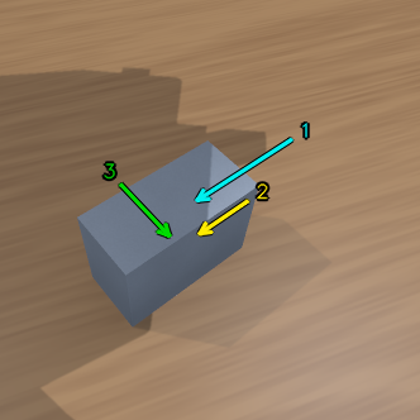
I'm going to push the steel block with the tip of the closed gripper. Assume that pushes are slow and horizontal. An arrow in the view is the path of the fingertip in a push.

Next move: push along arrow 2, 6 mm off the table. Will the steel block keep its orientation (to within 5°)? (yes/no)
yes
